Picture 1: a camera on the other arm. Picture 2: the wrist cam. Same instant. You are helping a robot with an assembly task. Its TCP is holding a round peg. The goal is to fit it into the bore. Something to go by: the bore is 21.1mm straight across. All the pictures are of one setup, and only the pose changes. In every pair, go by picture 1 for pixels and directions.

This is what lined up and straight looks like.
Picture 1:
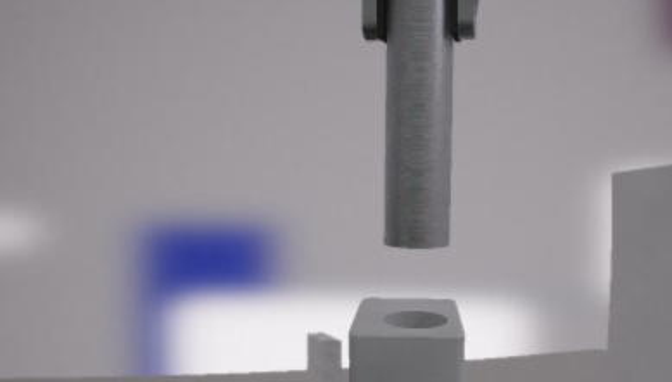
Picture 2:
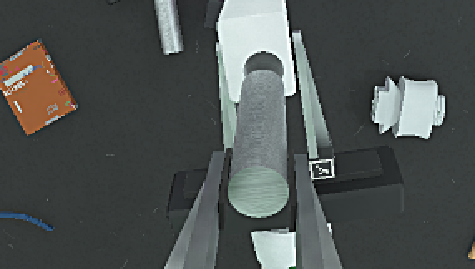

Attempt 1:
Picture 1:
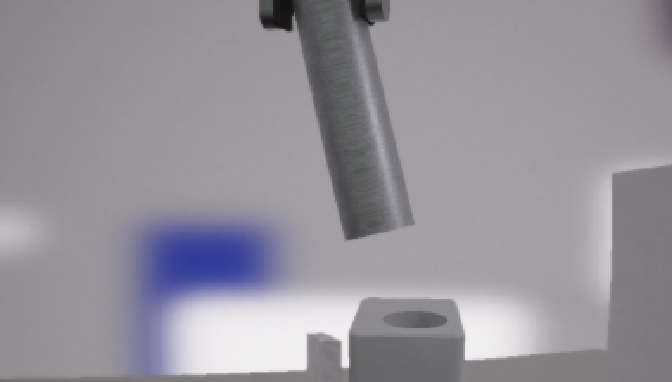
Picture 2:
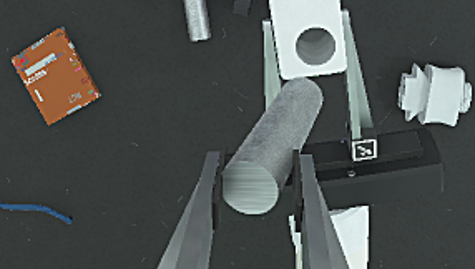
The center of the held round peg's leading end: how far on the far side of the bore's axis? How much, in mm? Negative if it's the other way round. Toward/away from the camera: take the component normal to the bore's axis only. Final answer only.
-13.9

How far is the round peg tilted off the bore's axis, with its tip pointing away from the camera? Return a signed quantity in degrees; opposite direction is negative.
-6

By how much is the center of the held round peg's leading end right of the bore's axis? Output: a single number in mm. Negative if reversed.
-11.1

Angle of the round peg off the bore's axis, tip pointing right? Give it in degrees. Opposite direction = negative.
14
